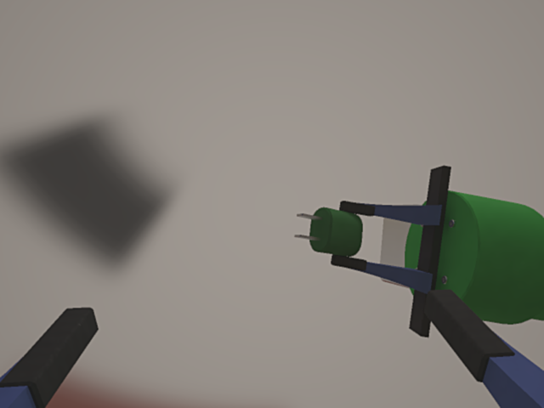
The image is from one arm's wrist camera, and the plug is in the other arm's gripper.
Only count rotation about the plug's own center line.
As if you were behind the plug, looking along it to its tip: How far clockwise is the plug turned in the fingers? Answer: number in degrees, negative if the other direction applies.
7
